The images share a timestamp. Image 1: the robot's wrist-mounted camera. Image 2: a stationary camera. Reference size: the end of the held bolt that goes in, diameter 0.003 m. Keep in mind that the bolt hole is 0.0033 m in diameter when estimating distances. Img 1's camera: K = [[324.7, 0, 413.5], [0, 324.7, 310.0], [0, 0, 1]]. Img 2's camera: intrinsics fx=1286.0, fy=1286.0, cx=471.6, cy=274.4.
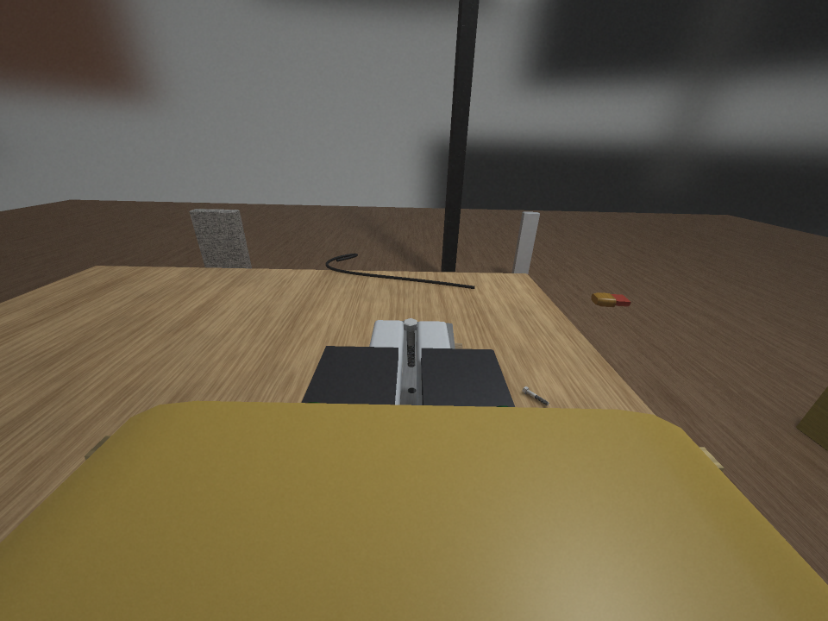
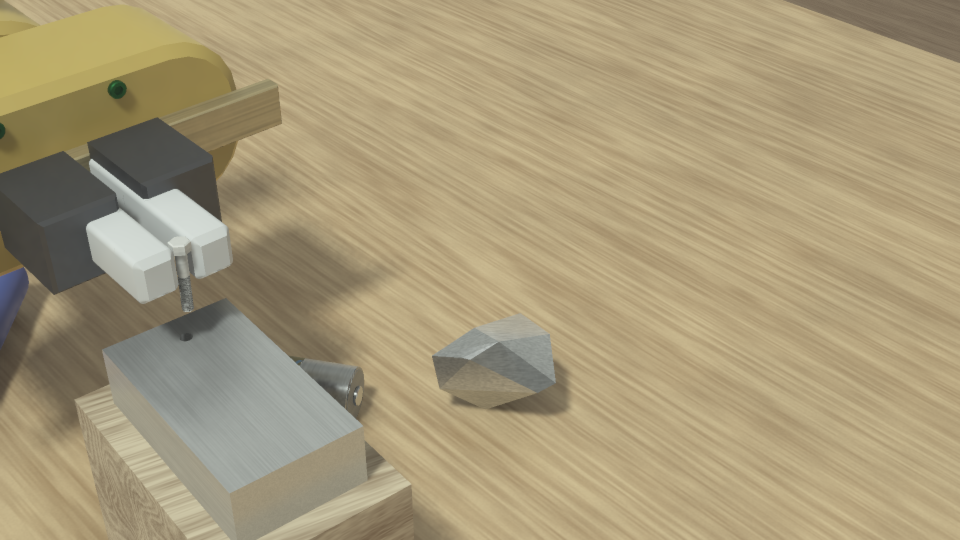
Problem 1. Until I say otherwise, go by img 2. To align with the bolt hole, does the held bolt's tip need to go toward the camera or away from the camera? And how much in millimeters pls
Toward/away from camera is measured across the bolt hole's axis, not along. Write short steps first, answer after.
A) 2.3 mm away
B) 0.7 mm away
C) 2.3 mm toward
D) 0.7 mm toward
Img 2: lower end at (187, 308), bolt hole at (186, 337)
Img 1: lower end at (411, 365), bolt hole at (411, 390)
Let g be the gap along the axis, d the offset away from img 2's camera, and s the offset to the right in img 2
s ≈ 1.6 mm
In img 2 it looks 6.7 mm out along the axis: 0.8 g + 0.6 d = 6.7
In img 1 it looks 9.4 mm out along the axis: 0.75 g - 0.6 d + 0.27 s = 9.4
Solving: g = 10.1 mm, d = -2.3 mm
So: A

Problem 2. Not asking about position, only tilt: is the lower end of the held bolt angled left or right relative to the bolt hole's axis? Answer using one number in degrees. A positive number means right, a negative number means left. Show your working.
Lower end at (187, 308)
10 mm back along its center line: (183, 274)
If it were straight, that would be at (182, 275)
The difference has a component of 1.3 px right
At about 4.27 px/mm, that's 1.3 / 4.27 = 0.3 mm
Its top leans asin(0.3 / 10) = 2° that way, so its lower end points left
So: -2
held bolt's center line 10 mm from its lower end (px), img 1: (410, 343)
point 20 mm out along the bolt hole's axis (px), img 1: (413, 347)
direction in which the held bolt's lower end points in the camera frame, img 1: [0.02, 0.88, 0.47]
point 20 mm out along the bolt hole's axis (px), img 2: (174, 271)
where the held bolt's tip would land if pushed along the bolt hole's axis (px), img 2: (193, 341)
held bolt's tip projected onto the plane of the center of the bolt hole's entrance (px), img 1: (410, 385)
